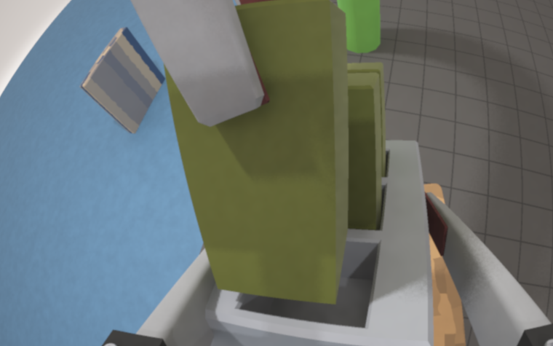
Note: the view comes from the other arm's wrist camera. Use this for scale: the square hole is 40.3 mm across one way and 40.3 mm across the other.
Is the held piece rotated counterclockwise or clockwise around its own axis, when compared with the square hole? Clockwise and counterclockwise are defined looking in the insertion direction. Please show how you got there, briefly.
Across its tip, its midline runs from [241, 255] to [339, 264]
Matched to the square hole, that would run from [243, 253] to [338, 267]
So it's rolled about 4° counterclockwise
Answer: counterclockwise
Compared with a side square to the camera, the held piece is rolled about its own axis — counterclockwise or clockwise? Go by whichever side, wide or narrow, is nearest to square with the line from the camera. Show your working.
Across its tip, its midline runs from [241, 255] to [339, 264]
Square to the camera, that would run from [238, 265] to [338, 254]
So it's rolled about 18° clockwise
Answer: clockwise
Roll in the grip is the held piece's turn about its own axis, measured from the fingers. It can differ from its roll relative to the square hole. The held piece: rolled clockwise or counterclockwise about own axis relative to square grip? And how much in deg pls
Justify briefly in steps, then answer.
Across its tip, its midline runs from [241, 255] to [339, 264]
Square in the fingers, that would run from [243, 253] to [338, 267]
So it's rolled about 4° counterclockwise
Answer: 4° counterclockwise
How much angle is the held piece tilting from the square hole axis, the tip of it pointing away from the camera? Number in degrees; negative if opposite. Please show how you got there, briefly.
Tip at [288, 260]
50 mm back along its center line: [272, 112]
If it were straight, that would be at [262, 113]
The difference has a component of 0.4 px towards the camera
At about 0.84 px/mm, that's 0.4 / 0.84 = 0.5 mm
Its rear end leans asin(0.5 / 50) = 1° that way, so its tip points away from the camera
Answer: 1
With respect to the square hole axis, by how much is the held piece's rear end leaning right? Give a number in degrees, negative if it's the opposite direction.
3
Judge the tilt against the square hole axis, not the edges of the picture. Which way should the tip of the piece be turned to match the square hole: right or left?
Right
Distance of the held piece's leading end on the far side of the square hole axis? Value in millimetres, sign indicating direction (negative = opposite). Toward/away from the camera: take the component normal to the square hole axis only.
2.3
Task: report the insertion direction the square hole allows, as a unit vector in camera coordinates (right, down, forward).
[0.11, 0.86, 0.50]
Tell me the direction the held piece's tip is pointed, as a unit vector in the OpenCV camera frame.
[0.05, 0.86, 0.50]
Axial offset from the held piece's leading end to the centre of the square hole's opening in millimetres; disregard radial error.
5.4 mm
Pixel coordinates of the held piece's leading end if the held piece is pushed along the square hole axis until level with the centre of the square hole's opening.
[290, 271]
